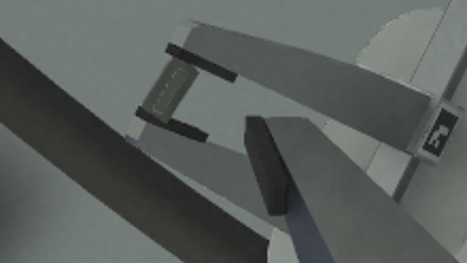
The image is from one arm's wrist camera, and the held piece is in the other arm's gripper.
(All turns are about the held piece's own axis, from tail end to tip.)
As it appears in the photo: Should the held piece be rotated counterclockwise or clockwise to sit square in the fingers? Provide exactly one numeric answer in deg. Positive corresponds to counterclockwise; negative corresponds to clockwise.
7
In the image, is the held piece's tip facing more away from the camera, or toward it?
Toward
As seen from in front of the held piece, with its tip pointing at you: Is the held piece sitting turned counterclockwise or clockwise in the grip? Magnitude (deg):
7° clockwise
